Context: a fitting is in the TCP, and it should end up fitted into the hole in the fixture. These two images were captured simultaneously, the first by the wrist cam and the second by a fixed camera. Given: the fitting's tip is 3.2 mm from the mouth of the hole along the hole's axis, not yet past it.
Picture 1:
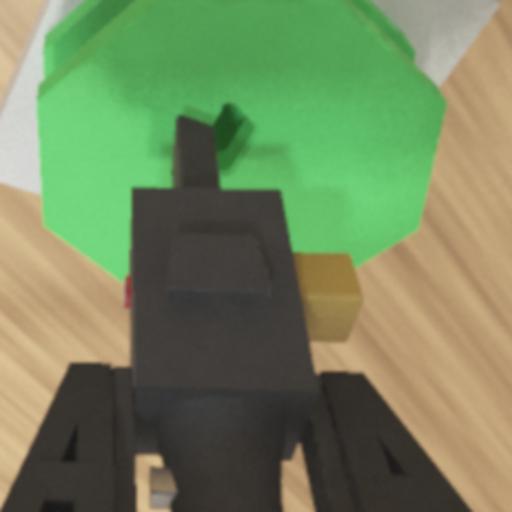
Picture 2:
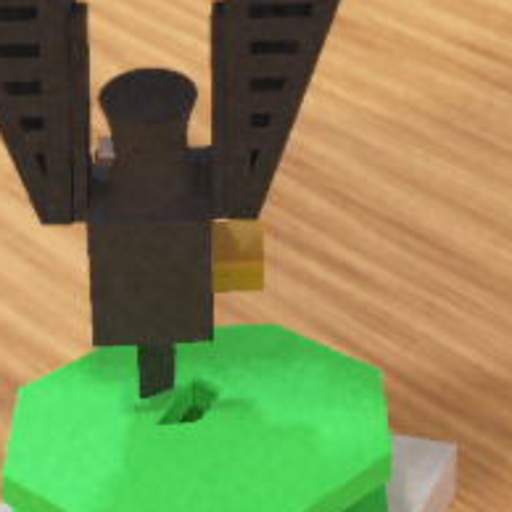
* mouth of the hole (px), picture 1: [224, 145]
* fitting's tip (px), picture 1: [192, 143]
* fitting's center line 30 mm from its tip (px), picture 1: [217, 417]
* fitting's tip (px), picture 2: [158, 370]
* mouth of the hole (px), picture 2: [191, 402]
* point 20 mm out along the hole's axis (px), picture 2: [189, 263]
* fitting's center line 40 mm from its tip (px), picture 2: [149, 122]
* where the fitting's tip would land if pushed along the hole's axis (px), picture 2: [158, 392]
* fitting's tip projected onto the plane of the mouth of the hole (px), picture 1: [189, 126]
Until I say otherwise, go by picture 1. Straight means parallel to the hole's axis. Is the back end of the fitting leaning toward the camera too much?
No
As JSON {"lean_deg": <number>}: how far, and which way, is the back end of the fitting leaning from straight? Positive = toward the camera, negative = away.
{"lean_deg": -13}
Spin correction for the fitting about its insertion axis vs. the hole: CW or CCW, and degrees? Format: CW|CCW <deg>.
CW 22
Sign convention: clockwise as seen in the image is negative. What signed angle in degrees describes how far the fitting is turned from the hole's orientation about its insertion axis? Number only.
22
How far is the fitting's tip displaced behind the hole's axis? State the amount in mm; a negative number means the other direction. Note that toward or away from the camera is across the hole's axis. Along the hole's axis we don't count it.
-3.6
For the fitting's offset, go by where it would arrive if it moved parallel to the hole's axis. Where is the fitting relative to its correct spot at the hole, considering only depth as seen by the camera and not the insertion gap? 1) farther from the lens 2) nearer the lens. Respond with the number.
2
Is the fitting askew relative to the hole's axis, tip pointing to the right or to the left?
right
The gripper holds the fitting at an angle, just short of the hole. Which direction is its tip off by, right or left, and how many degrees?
Right, 3 degrees
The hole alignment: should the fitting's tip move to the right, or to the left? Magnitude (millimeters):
right, 3.7 mm
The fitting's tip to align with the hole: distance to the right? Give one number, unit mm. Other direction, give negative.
3.7
